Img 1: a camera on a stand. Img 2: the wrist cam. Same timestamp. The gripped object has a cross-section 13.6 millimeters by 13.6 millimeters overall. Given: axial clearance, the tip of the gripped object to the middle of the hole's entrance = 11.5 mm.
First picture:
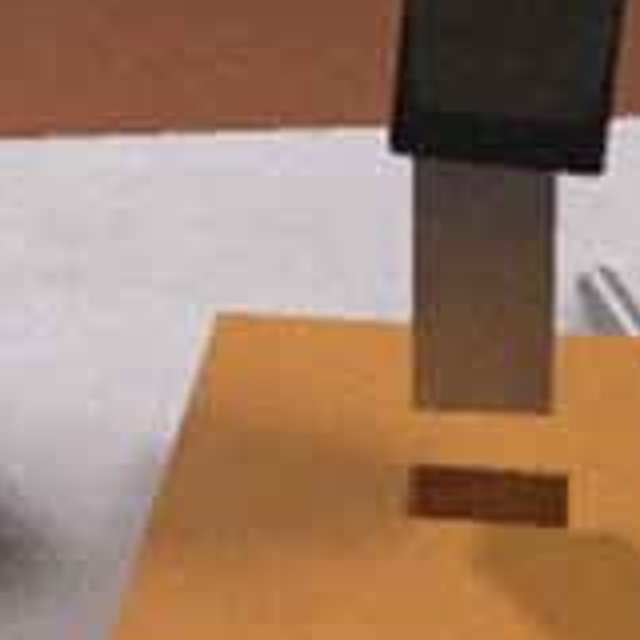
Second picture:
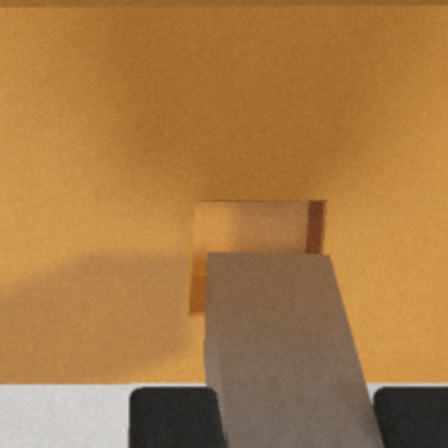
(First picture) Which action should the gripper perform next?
Tilt the gripped object's rear end 3 deg farther from the camera, pivoting on its tip. Shift the gripped object 1.0 mm right. Then guide it straight in.
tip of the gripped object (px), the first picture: (484, 388)
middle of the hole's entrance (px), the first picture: (489, 494)
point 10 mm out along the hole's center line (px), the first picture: (493, 401)
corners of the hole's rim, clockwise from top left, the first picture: (414, 462), (569, 473), (567, 528), (407, 516)
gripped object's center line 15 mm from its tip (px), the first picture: (485, 248)
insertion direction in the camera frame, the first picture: [0.02, 0.97, 0.24]
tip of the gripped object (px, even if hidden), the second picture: (265, 304)
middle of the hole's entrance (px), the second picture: (256, 259)
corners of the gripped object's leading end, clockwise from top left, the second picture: (211, 253), (324, 256), (317, 353), (207, 350)
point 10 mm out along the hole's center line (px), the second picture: (268, 304)
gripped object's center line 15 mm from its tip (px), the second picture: (278, 379)
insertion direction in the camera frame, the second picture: [0.00, -0.34, 0.94]
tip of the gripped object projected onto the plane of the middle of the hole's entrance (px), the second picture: (251, 252)
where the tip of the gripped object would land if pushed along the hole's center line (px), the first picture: (479, 496)
